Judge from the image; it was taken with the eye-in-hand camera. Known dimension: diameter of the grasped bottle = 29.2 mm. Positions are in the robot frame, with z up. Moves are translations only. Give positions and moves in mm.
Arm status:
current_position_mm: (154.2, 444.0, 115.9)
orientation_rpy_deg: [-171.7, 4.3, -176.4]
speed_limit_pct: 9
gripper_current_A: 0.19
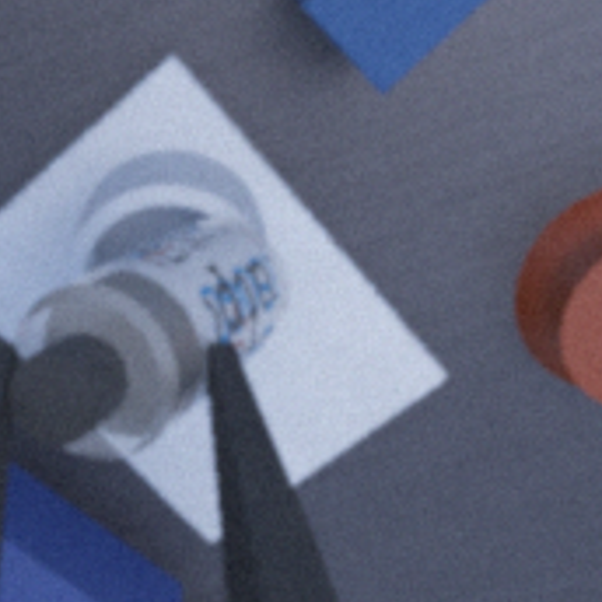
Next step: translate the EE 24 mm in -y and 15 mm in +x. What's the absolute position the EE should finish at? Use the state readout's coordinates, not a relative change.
(169.2, 420.0, 115.9)
